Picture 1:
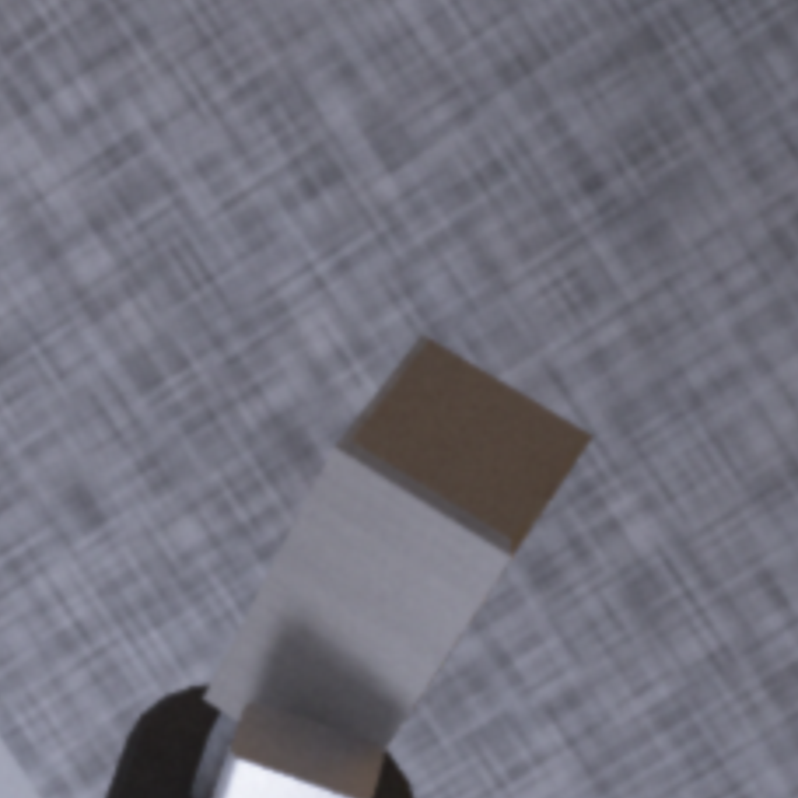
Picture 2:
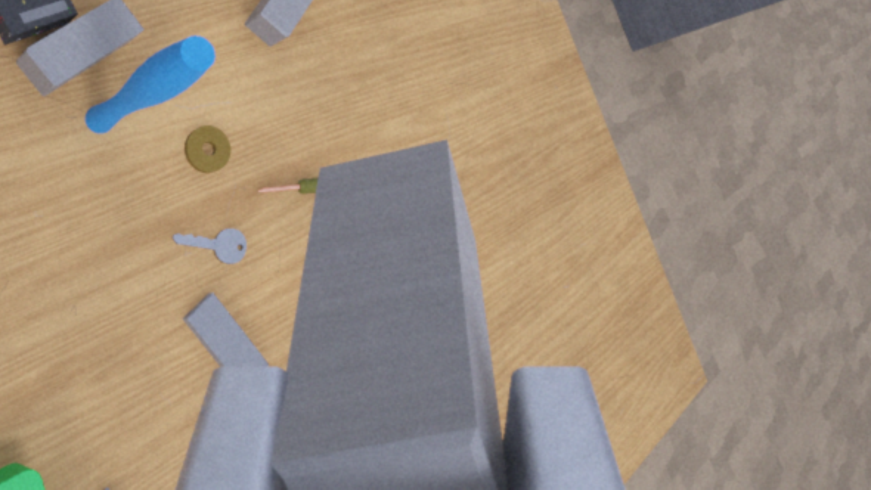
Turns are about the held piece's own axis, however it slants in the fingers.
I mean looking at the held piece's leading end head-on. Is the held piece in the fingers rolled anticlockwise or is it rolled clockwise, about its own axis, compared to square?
clockwise
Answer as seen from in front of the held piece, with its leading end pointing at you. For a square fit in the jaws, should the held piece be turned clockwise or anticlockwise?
anticlockwise
